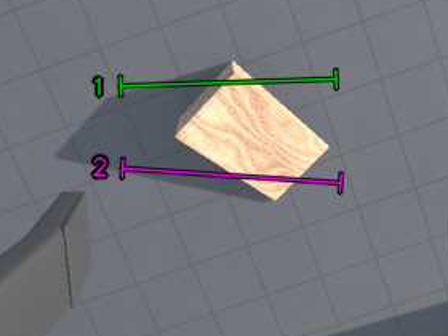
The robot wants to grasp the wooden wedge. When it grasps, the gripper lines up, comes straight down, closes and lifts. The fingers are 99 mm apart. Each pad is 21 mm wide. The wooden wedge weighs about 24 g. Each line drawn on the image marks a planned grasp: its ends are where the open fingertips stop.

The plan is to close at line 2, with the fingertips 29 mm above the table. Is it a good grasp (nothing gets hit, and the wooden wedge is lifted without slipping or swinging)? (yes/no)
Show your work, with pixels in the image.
Open fingertips: [122, 168] and [340, 182]
Way in: clear.
Between the pads: nothing. They close 4 mm short of it.
Answer: no
